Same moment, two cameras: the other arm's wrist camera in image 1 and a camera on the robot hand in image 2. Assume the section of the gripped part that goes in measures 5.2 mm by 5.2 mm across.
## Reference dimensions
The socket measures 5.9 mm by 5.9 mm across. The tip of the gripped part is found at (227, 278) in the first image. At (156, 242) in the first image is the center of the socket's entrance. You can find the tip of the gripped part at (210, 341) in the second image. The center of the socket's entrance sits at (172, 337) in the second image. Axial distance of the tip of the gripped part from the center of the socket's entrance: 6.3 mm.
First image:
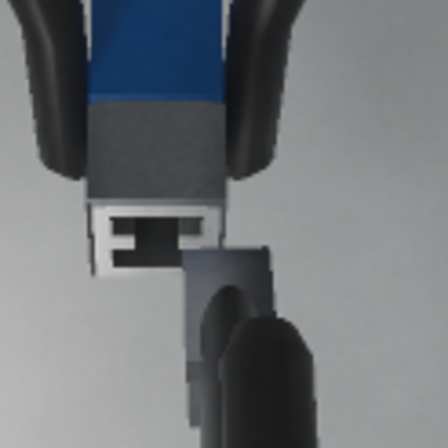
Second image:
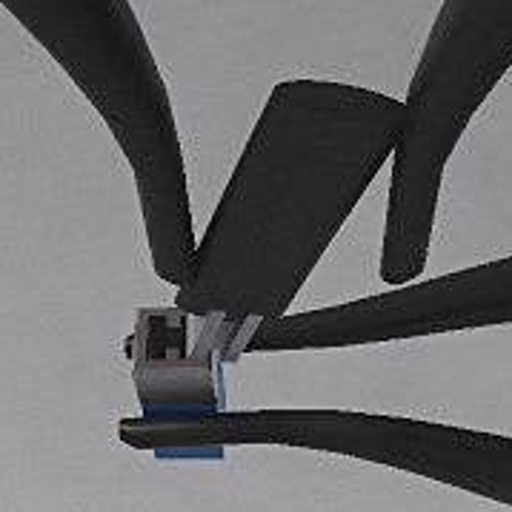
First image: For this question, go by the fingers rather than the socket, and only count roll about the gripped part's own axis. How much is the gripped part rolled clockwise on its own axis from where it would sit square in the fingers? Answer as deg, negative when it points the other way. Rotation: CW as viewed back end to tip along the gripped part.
-1
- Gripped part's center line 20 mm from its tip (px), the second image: (263, 244)
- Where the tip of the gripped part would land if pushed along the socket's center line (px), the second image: (214, 368)
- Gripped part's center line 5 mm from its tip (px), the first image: (230, 329)
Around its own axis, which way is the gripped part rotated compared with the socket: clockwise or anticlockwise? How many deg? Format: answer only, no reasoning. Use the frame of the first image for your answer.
3 degrees anticlockwise
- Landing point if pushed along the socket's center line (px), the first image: (225, 199)
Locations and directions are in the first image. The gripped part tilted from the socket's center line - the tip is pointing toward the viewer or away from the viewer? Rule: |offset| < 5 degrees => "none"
Away
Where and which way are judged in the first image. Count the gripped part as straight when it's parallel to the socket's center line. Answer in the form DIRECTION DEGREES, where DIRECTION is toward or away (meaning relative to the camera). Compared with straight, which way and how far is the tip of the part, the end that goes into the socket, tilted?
away 18
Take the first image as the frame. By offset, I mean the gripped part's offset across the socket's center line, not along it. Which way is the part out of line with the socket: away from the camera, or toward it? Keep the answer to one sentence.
It is out of line toward the camera.
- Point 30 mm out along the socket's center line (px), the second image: (141, 181)
